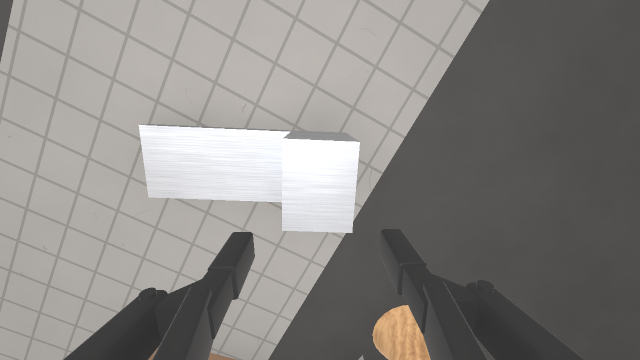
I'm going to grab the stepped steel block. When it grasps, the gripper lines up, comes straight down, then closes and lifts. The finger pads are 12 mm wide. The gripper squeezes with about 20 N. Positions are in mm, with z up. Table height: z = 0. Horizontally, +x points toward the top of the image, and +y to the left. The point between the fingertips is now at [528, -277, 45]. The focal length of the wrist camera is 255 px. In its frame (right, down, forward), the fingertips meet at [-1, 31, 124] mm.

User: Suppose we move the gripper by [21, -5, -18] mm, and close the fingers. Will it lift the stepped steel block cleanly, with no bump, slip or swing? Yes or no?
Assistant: Yes

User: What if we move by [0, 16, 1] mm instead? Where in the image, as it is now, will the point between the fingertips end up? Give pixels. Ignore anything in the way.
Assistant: [283, 245]

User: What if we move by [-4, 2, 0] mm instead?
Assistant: [313, 251]
